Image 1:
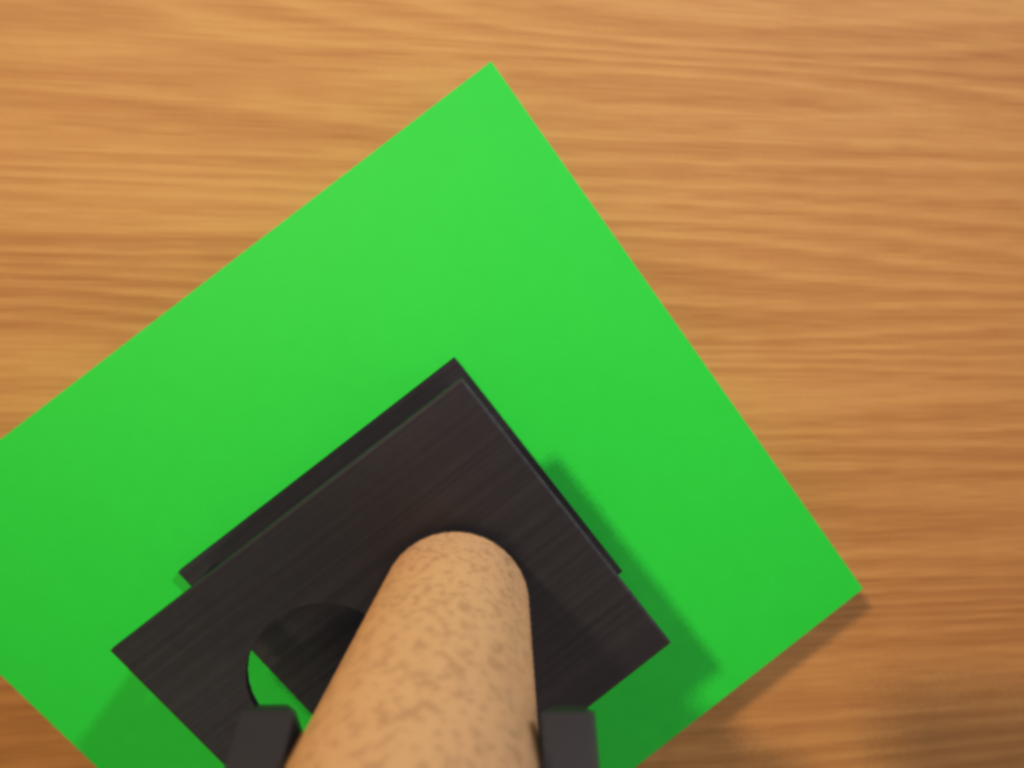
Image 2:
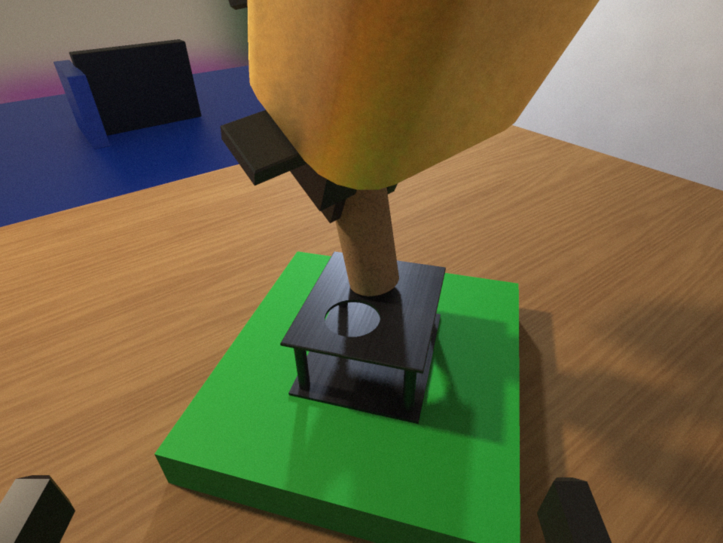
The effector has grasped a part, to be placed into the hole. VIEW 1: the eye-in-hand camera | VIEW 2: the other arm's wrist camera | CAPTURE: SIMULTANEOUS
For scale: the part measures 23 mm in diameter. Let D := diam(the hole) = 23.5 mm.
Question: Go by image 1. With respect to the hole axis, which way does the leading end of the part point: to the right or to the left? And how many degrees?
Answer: Right, 7.2 deg
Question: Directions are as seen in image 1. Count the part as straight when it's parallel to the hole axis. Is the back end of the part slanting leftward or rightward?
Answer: It slants leftward.
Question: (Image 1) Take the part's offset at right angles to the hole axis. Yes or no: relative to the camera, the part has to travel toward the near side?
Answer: No
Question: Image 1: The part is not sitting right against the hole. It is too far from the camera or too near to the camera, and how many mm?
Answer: Too near to the camera, by 14.2 mm.
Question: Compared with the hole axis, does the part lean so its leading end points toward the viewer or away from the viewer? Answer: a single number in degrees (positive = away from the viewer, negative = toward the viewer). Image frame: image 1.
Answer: 4.0
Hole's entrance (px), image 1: (322, 673)
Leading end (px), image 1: (455, 604)
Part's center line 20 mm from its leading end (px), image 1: (442, 662)
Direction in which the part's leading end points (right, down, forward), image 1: [0.00, -0.06, 1.00]
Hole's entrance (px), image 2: (352, 317)
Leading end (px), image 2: (374, 279)
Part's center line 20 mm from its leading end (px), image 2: (367, 243)
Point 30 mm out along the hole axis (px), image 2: (350, 258)
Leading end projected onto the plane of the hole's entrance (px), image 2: (374, 285)
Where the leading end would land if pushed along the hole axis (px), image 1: (454, 596)
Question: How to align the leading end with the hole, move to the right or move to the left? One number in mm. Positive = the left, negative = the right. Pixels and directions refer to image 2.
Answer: 9.8
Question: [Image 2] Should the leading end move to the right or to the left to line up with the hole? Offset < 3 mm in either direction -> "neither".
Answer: Left
